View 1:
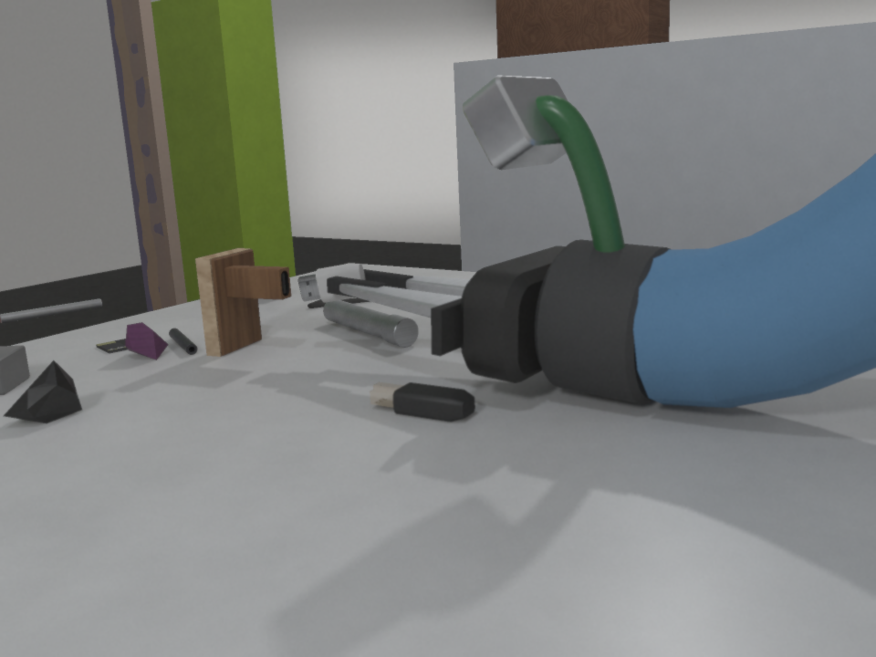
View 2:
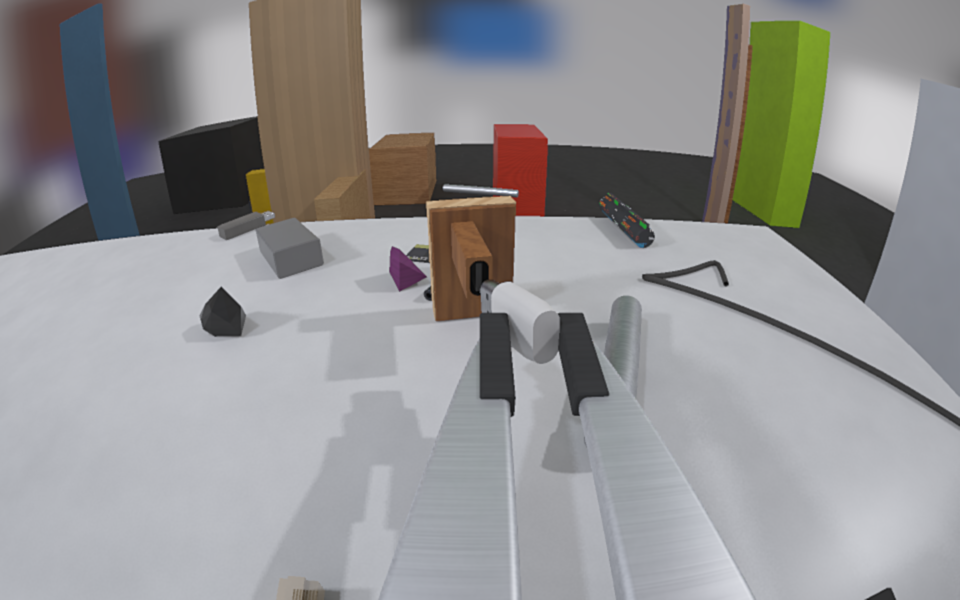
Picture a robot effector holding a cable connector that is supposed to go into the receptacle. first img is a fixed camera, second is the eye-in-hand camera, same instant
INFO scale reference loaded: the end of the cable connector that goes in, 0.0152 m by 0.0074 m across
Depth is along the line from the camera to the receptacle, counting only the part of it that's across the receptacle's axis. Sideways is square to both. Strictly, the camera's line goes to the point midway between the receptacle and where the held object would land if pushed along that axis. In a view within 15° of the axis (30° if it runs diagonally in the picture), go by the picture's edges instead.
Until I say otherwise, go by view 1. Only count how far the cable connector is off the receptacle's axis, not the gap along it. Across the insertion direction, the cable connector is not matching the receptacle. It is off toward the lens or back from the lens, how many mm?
Back from the lens, 2.7 mm.
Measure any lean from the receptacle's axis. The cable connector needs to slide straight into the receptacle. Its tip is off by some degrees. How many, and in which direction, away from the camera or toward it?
13 degrees, toward the camera.
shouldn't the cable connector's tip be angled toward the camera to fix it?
no
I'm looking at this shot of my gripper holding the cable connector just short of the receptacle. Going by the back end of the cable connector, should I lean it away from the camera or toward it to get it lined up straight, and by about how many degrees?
Toward the camera, 13°
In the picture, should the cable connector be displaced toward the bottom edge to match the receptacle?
No
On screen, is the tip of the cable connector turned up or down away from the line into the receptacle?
down
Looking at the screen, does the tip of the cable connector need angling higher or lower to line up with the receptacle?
Higher
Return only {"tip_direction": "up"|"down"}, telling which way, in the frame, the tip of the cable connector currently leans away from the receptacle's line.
{"tip_direction": "down"}
